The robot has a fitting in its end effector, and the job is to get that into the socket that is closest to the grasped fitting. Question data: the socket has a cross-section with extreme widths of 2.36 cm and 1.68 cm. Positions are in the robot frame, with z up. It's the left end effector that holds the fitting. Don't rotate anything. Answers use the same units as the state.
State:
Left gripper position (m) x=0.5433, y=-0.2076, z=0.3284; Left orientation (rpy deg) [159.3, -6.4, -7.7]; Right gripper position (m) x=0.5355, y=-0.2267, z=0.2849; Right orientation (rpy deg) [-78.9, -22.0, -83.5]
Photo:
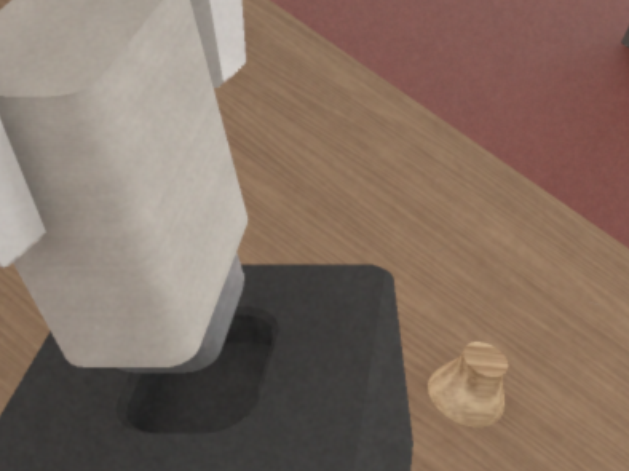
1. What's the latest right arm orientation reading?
[-78.9, -22.0, -83.5]
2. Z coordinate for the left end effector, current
0.3284 m
